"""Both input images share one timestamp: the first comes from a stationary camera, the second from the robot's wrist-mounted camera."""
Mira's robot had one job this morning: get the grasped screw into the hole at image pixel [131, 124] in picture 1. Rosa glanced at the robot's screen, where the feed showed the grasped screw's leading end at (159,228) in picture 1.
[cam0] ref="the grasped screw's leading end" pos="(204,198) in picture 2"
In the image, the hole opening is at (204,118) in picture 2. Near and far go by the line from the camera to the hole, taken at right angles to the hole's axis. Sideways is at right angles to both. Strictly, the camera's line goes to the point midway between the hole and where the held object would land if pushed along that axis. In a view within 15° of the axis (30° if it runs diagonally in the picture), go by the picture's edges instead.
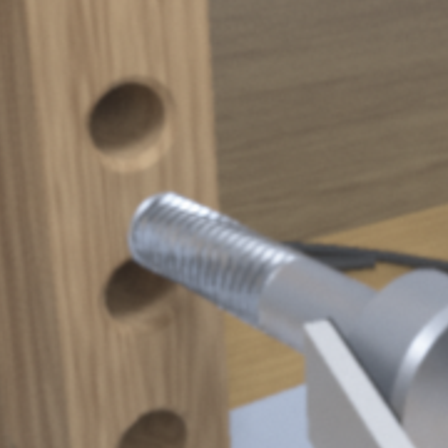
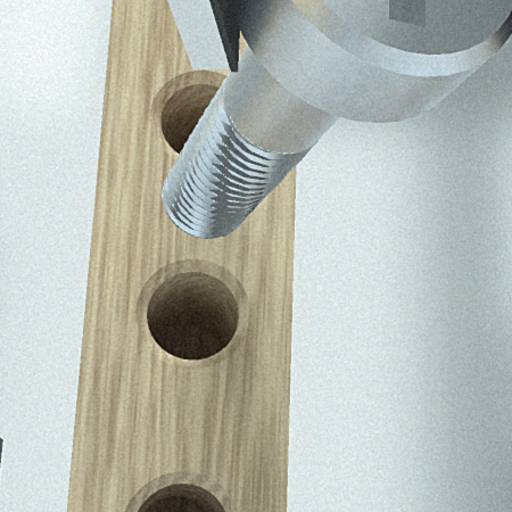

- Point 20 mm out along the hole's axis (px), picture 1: (172,155)
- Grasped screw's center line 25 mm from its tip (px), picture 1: (234,267)
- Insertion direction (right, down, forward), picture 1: [-0.55, -0.30, 0.78]
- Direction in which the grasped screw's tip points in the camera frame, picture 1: [-0.70, -0.25, 0.68]
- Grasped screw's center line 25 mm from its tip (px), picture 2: (243,147)
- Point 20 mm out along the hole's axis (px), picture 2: (211,71)
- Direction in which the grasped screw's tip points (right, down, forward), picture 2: [-0.40, 0.27, 0.88]
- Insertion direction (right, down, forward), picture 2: [-0.22, 0.27, 0.94]
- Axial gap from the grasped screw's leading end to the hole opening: 9 mm
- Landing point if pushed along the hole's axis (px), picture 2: (202,215)
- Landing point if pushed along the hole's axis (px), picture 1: (141,212)

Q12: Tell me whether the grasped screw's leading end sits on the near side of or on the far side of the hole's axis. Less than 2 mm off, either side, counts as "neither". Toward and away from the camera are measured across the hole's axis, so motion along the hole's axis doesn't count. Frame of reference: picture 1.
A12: Far side

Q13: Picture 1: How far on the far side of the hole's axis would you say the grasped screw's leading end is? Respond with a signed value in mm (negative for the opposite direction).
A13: 15

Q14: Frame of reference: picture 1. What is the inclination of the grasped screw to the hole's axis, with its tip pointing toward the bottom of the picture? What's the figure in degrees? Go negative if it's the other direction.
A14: 8

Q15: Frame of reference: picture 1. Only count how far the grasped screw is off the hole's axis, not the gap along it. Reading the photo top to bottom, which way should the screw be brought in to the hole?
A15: Toward the top

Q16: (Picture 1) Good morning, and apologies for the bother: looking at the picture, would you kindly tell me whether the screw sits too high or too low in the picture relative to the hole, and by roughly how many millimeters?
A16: Too low, by 13 mm

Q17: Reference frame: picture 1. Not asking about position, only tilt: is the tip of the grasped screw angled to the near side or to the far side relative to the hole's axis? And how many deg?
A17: 7° to the near side

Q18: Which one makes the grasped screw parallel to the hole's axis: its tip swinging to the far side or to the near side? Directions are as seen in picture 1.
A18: Far side
